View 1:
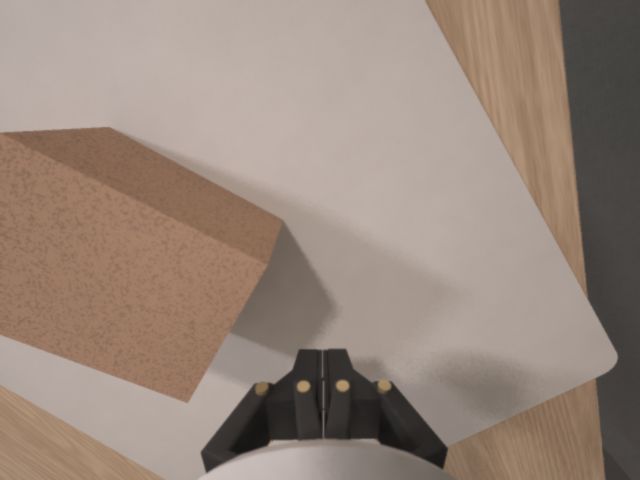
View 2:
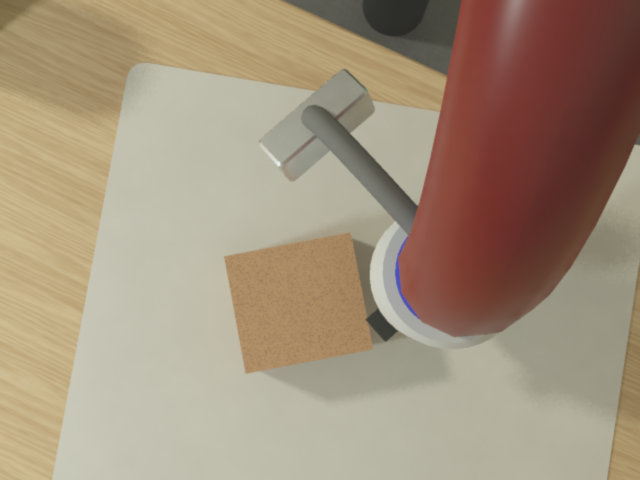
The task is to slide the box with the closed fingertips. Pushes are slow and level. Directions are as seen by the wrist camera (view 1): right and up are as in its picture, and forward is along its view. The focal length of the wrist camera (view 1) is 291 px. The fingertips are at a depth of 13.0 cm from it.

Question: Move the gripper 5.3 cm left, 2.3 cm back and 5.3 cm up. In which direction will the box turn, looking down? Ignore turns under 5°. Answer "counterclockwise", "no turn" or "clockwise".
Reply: counterclockwise
